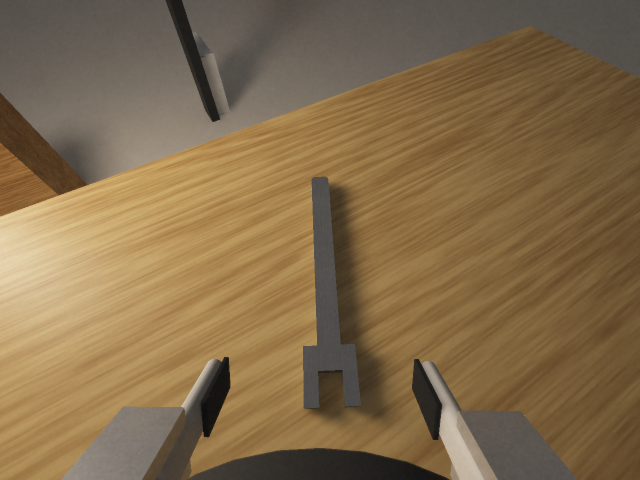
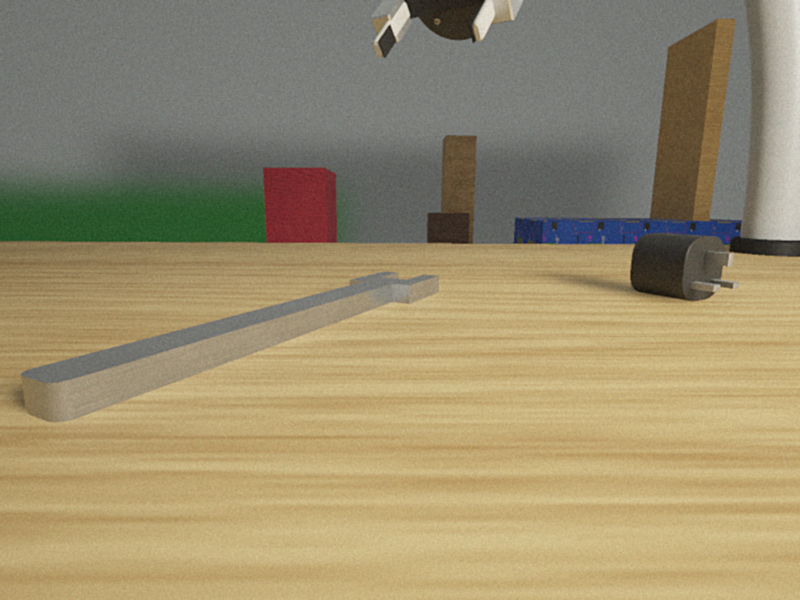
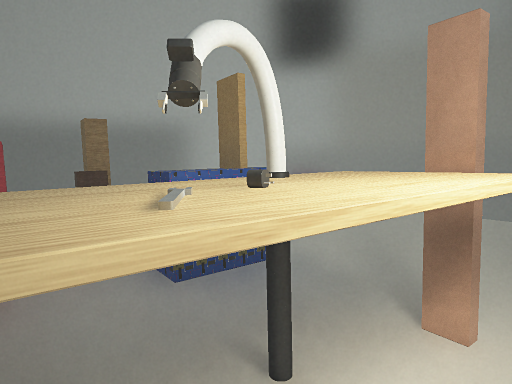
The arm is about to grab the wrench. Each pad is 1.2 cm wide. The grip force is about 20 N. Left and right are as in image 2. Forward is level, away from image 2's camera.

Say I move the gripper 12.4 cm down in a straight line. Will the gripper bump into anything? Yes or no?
No
